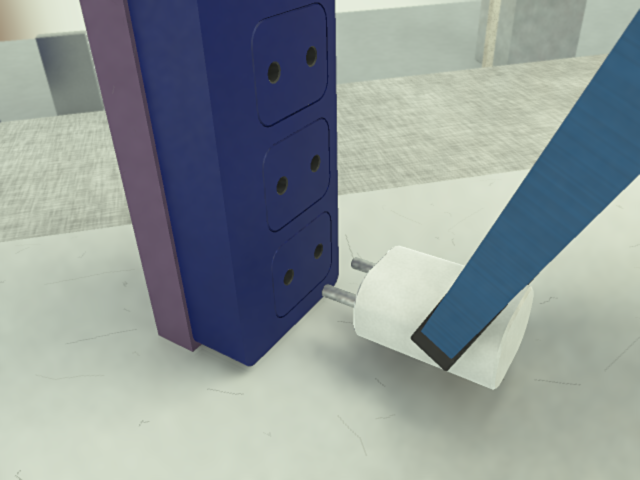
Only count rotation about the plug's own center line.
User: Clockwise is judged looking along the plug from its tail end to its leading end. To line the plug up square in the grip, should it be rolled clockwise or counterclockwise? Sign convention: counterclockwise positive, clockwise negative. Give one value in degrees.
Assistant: -19
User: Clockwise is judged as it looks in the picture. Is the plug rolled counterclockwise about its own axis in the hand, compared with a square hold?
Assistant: yes
